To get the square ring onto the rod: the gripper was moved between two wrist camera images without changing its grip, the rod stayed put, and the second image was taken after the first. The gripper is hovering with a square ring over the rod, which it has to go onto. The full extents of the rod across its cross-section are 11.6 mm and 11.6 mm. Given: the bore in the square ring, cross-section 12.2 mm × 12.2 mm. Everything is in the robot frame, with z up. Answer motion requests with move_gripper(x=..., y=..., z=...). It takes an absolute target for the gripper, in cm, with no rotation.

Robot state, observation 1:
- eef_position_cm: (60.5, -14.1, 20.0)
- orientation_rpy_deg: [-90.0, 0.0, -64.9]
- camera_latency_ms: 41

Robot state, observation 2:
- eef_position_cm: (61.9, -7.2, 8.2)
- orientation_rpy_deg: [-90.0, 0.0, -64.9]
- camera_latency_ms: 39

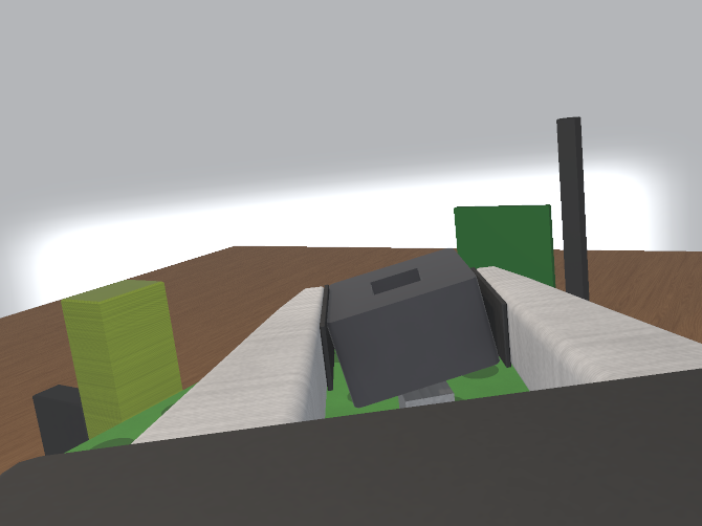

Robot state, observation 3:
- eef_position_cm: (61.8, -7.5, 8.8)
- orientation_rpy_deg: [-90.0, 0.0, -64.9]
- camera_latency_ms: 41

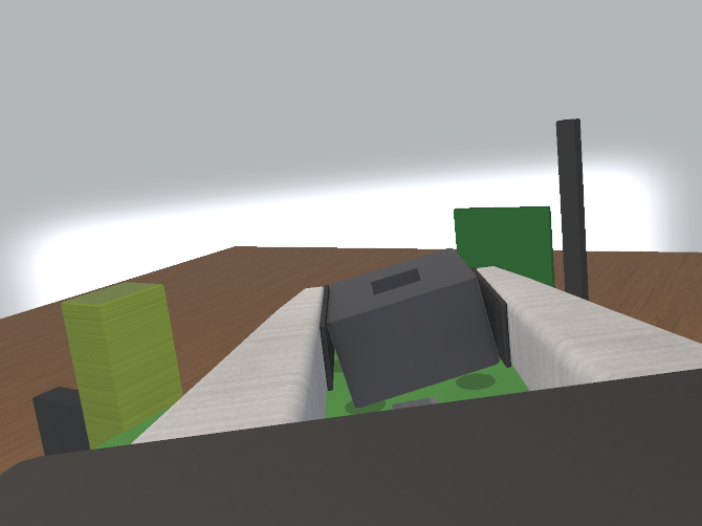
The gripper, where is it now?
(61.8, -7.5, 8.8)
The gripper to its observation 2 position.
move_gripper(x=61.9, y=-7.2, z=8.2)
